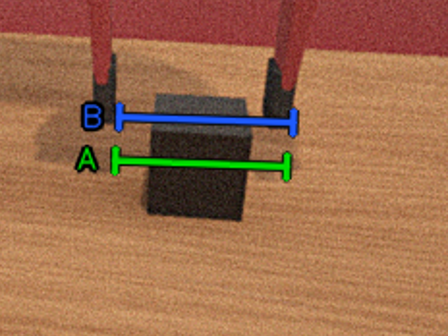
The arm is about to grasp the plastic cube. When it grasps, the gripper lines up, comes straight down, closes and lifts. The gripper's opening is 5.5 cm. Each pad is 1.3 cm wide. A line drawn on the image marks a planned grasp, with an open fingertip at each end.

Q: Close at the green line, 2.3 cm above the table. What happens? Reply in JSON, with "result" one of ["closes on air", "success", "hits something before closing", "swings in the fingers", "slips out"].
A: {"result": "success"}
